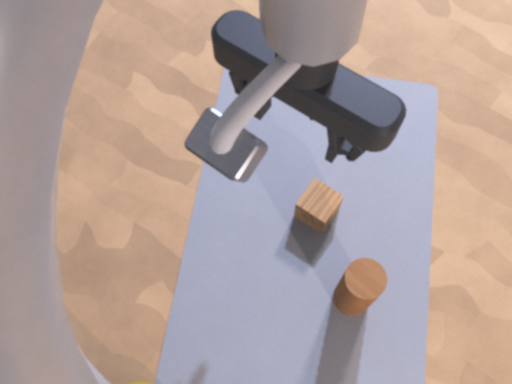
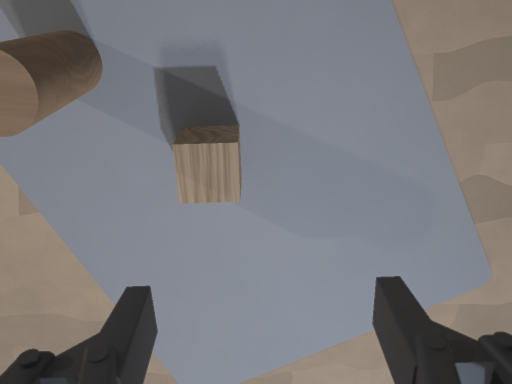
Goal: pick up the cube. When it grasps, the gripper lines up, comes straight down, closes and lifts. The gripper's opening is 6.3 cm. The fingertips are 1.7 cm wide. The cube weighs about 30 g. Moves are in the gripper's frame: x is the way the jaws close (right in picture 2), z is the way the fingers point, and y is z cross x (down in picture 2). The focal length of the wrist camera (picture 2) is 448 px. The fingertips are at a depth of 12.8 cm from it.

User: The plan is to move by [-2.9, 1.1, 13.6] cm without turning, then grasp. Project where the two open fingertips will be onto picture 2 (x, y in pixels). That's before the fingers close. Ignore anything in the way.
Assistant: [153, 174] and [262, 169]

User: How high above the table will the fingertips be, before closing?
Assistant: 4.0 cm

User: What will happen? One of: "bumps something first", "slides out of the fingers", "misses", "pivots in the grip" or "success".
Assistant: misses

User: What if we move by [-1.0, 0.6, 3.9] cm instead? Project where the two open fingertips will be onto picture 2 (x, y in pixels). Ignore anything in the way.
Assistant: [150, 255] and [320, 249]

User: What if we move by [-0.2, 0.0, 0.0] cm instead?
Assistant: [146, 310] and [365, 301]
